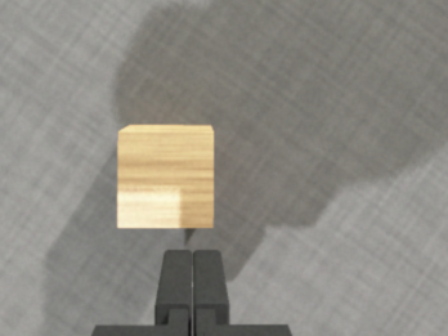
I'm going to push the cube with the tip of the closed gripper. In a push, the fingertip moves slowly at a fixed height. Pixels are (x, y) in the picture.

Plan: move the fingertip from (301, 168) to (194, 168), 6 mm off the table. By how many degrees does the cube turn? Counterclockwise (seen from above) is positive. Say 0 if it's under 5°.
0

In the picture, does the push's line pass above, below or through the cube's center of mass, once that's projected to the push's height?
Through it

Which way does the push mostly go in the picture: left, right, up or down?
left
